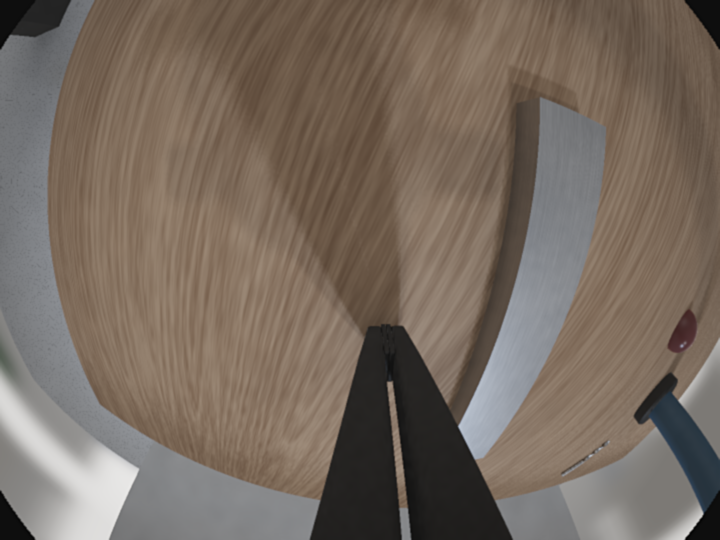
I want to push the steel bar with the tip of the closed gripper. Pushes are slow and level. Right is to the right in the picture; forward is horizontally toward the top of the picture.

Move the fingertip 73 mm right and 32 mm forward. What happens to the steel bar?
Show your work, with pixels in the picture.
The push goes from [384, 338] to [558, 263].
In the picture, it goes mostly right.
The center of mass is at [514, 347]. Projected to the push's height, it's at [511, 343].
The push's line passes above the center of mass.
Pushing right, above the center of mass, turns it clockwise.
Answer: It slides, and turns clockwise by about 20° (seen from above).
